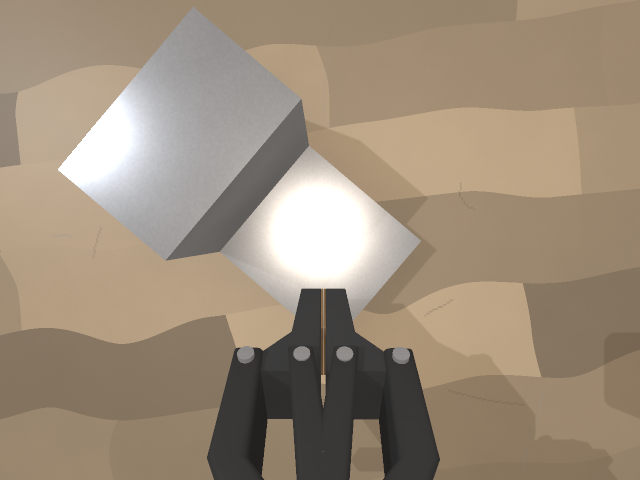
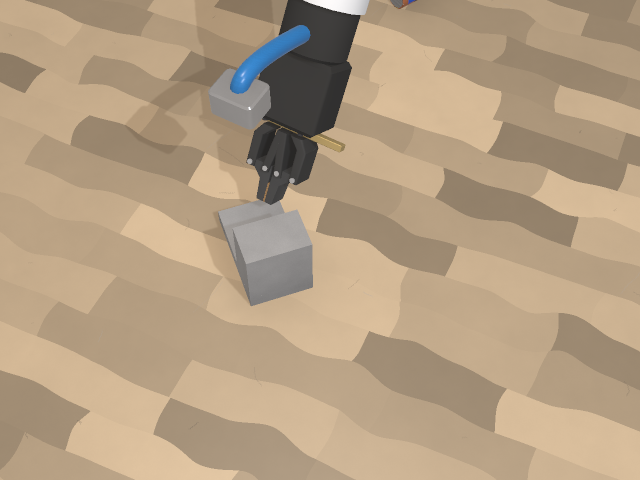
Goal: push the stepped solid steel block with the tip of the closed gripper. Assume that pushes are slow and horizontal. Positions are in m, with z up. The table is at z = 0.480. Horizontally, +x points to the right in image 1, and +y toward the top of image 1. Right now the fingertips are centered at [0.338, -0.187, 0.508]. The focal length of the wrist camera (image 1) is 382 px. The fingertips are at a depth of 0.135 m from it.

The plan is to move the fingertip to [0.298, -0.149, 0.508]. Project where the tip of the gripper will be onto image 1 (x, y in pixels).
[210, 204]

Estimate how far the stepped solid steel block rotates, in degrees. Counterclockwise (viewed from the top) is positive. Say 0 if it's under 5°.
-22
